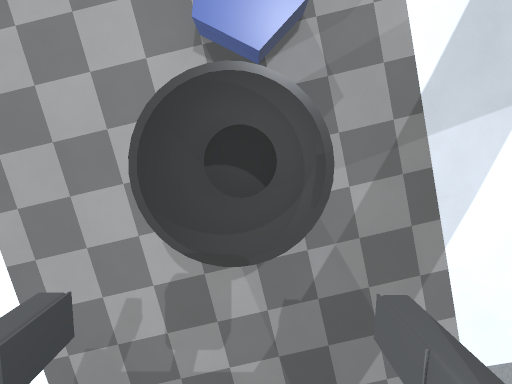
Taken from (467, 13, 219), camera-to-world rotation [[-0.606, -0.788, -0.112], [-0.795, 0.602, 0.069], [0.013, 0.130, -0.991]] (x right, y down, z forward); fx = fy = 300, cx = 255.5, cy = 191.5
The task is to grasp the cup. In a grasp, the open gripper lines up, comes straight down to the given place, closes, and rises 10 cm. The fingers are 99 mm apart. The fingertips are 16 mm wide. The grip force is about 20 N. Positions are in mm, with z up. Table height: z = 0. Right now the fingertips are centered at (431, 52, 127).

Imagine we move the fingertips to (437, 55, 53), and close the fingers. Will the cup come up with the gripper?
No

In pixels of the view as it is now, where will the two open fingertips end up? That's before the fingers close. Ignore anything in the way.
(137, 240) and (311, 242)

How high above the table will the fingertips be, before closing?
53 mm
